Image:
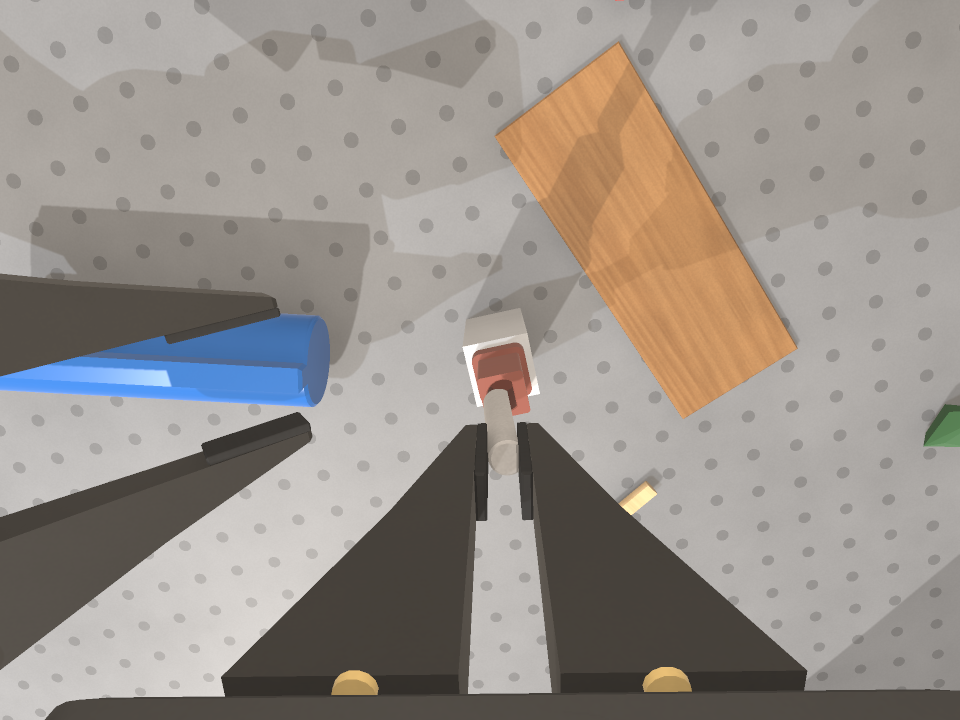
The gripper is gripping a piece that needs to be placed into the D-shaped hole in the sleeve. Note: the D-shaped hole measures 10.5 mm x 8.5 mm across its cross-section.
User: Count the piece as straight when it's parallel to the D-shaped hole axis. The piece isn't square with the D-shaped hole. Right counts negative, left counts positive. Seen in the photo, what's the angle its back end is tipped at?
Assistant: -2°

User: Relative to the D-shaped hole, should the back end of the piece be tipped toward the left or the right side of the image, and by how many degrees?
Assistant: Toward the left side, 2 degrees

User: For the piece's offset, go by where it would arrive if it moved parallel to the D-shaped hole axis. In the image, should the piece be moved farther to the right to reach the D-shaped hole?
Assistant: Yes

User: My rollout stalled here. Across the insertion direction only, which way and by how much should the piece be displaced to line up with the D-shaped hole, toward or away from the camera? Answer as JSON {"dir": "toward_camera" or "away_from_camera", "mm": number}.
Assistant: {"dir": "away_from_camera", "mm": 0.6}

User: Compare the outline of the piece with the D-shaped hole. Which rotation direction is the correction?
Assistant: Counterclockwise

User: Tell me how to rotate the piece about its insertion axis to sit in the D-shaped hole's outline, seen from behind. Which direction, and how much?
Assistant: Counterclockwise, 11 degrees

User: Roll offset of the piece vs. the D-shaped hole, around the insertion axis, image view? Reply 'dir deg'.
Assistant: cw 11
